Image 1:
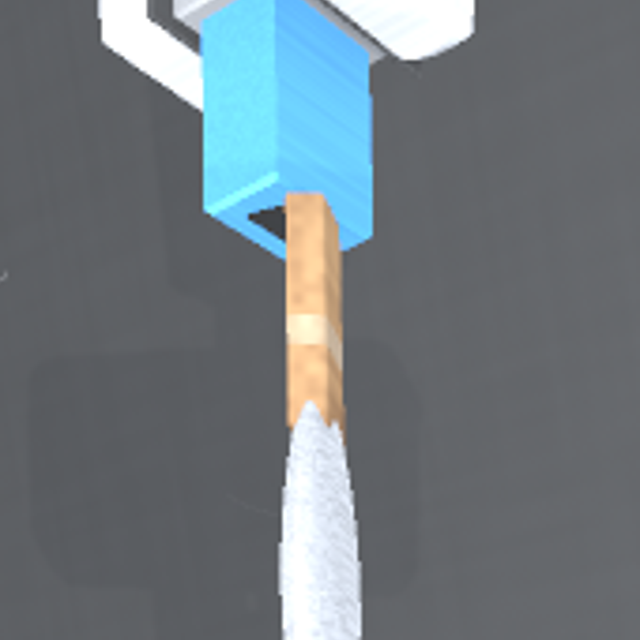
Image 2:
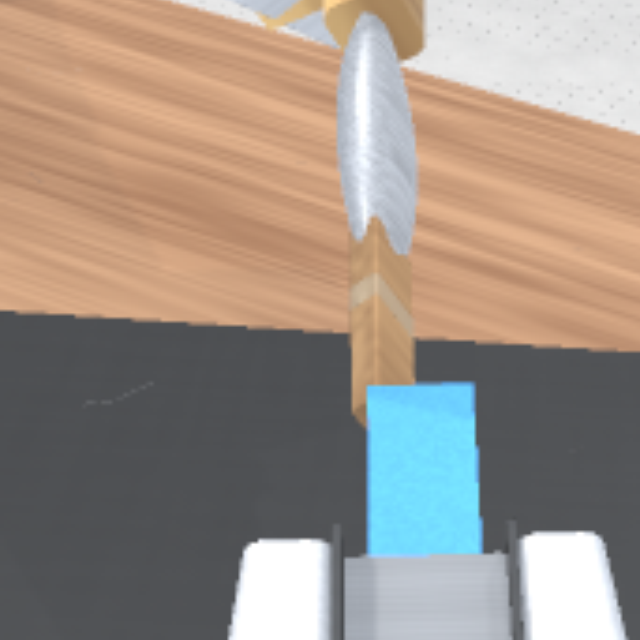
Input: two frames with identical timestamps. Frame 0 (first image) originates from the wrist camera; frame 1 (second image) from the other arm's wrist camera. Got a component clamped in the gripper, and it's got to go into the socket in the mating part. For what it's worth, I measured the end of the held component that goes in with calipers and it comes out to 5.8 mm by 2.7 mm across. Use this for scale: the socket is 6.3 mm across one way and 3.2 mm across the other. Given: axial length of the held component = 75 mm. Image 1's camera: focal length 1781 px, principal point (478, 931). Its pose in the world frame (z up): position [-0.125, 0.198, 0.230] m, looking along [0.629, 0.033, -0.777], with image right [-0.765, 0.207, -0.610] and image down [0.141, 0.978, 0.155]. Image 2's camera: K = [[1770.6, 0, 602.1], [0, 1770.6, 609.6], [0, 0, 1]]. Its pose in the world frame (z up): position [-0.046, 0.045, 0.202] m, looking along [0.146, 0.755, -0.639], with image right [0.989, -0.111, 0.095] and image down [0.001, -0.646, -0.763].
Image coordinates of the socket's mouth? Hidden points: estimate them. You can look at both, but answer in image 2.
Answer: (421, 429)
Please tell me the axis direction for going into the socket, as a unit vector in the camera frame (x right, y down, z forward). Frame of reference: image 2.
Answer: [0.08, 0.83, -0.55]
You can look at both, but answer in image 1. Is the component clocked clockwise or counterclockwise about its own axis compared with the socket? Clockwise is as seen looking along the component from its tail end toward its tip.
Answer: clockwise
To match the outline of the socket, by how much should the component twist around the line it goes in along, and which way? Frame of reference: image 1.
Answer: Anticlockwise, 26.0°.
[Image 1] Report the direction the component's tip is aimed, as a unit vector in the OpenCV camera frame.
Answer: [-0.03, -0.98, 0.18]
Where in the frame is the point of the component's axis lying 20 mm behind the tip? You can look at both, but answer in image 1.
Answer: (319, 473)
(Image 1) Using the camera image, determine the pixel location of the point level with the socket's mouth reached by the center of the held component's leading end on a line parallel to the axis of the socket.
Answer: (313, 210)
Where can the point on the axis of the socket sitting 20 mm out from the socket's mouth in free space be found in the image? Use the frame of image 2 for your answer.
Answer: (415, 229)
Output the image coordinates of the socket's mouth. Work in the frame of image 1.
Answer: (289, 227)
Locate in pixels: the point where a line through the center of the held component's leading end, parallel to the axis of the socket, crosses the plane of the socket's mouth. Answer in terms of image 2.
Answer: (381, 425)
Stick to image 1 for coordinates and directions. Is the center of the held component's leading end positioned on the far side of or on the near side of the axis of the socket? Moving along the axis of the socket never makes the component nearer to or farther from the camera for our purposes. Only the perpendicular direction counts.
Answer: near side
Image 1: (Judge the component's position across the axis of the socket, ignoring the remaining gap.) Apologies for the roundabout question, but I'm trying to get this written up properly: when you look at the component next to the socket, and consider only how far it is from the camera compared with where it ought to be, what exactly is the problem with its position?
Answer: It's too close to the camera
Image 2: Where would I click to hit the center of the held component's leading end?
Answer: (381, 423)
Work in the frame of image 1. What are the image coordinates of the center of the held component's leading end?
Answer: (313, 212)
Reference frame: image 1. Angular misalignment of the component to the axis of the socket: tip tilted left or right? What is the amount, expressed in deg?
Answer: 0.0°
